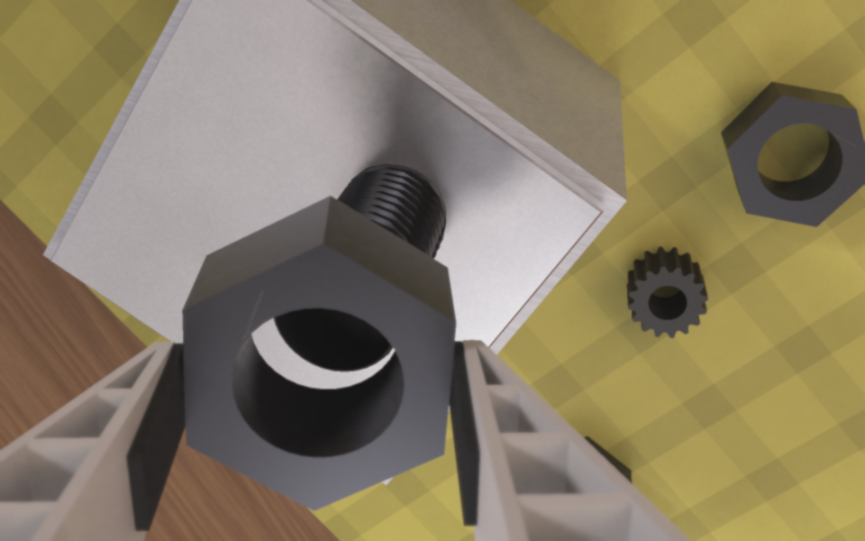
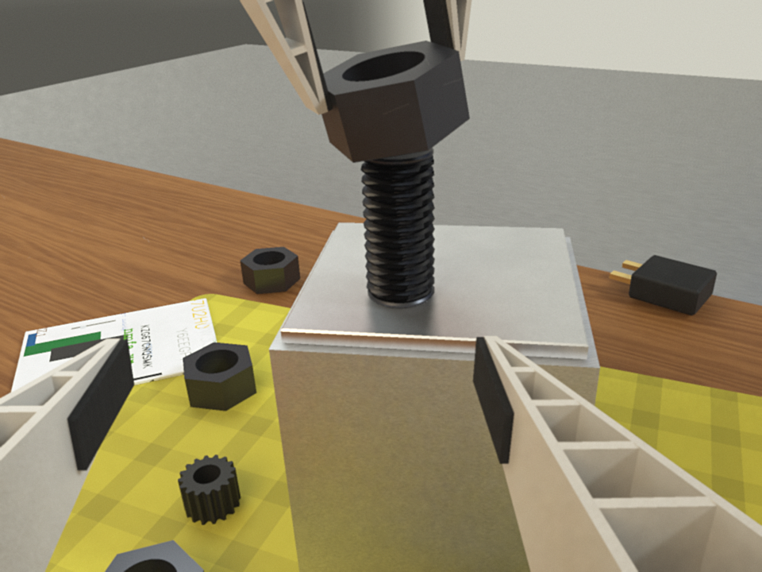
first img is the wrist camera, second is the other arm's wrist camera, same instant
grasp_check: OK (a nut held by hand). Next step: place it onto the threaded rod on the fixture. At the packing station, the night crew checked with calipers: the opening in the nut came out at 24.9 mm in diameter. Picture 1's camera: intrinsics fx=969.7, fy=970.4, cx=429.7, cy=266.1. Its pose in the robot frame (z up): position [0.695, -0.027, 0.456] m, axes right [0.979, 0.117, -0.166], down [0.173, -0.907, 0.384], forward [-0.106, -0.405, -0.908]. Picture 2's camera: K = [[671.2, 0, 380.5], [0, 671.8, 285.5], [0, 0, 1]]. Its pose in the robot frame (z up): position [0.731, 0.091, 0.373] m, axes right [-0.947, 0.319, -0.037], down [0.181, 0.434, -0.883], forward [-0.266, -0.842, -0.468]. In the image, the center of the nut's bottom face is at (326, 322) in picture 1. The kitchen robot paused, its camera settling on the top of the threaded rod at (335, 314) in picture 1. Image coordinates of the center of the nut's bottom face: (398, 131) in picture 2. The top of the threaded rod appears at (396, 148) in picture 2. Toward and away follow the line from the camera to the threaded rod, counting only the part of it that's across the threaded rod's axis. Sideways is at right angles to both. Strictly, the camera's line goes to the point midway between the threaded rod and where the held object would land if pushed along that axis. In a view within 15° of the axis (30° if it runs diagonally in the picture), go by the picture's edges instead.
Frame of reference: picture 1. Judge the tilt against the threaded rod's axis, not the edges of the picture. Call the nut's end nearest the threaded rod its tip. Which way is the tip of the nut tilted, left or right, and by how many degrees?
Left, 11 degrees

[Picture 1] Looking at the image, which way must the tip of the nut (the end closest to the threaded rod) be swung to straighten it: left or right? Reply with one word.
right

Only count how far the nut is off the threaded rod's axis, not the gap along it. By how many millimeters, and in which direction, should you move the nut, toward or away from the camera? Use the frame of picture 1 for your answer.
1.0 mm away from the camera

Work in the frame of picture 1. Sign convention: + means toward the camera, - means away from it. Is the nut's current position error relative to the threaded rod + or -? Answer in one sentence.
The error is +.
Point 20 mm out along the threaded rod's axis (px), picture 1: (301, 370)
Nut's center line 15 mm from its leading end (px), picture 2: (387, 83)
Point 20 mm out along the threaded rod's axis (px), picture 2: (395, 83)
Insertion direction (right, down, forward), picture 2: [0.04, 0.88, 0.47]
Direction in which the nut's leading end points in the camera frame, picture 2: [0.23, 0.82, 0.53]
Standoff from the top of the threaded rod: 5.7 mm
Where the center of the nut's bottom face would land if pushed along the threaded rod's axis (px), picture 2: (398, 149)
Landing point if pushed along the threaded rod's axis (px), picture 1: (334, 308)

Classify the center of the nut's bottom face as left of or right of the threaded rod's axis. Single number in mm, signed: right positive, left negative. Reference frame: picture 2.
0.5
